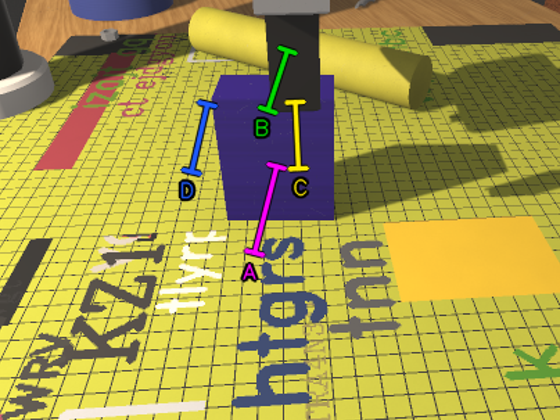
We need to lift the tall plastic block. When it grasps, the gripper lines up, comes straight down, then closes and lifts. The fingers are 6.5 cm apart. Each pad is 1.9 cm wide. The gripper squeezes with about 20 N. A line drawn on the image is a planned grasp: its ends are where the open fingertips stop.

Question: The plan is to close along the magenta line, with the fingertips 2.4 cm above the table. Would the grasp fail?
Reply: Yes.
